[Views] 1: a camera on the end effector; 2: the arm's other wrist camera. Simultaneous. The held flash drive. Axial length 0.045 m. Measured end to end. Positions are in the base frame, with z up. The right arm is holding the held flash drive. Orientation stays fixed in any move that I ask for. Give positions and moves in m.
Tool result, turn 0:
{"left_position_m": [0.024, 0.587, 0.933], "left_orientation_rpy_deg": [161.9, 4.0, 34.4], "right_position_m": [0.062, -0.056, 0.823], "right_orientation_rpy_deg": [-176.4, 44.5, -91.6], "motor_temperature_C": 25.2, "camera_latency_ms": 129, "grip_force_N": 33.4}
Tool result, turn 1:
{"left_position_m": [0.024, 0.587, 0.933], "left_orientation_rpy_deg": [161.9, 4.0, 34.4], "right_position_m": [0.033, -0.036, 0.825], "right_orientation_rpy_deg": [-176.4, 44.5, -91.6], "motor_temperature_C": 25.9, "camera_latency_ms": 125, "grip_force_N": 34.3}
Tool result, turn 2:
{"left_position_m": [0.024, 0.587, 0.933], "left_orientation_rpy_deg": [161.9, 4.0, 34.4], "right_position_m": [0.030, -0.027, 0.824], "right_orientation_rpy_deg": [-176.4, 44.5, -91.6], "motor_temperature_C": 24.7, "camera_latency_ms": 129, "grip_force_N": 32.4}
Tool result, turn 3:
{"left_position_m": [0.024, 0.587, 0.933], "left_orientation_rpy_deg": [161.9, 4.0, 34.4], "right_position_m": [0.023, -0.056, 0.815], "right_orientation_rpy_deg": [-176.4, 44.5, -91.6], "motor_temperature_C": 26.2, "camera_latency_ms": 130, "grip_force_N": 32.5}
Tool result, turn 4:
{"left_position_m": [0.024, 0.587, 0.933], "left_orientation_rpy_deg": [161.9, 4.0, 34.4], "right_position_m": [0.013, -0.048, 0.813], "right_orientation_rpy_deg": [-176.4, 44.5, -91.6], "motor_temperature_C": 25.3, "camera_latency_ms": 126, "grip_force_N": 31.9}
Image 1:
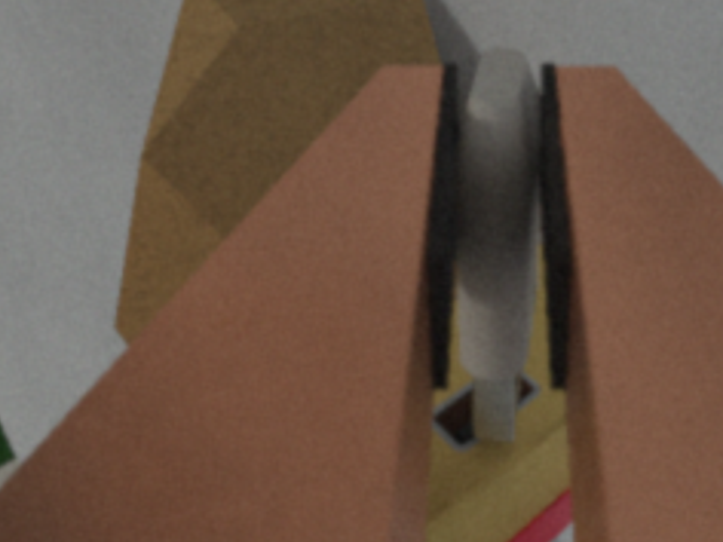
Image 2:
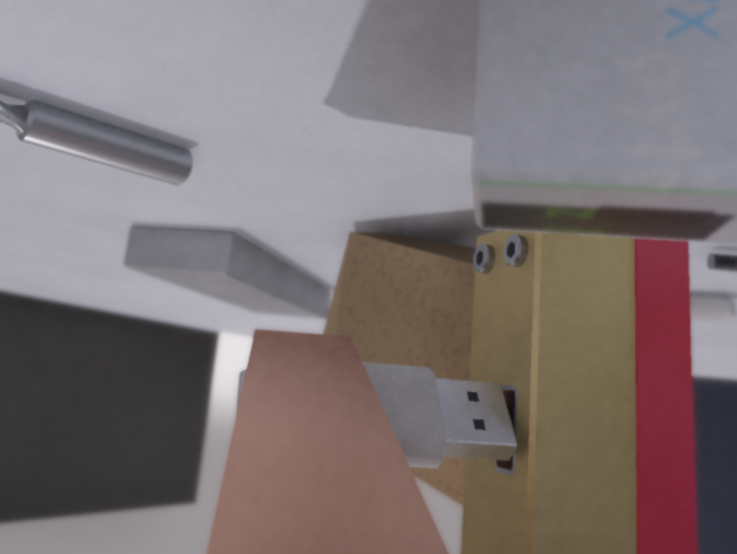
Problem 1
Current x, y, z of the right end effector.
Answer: [0.013, -0.048, 0.813]
